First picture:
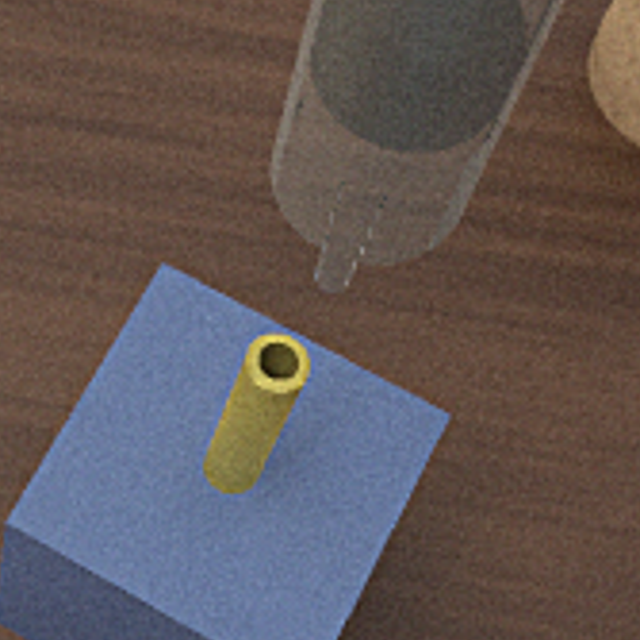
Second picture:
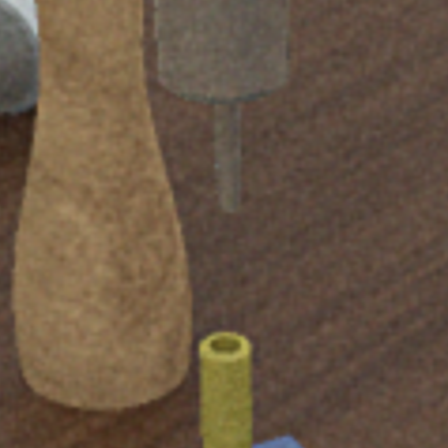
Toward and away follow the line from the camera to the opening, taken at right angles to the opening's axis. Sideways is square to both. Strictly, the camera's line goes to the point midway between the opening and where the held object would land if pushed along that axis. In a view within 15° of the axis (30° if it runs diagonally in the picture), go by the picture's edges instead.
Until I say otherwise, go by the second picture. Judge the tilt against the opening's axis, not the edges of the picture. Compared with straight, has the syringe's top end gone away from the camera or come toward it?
Toward

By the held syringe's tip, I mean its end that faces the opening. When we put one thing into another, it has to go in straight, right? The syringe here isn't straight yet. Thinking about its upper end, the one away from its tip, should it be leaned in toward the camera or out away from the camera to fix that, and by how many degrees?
Out away from the camera, 2 degrees.

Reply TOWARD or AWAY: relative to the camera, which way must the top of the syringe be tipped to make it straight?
AWAY

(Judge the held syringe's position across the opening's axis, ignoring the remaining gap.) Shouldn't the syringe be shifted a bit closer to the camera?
Yes

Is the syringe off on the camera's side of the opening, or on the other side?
the other side

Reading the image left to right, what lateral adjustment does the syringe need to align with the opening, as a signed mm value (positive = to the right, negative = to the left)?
-1.1 mm
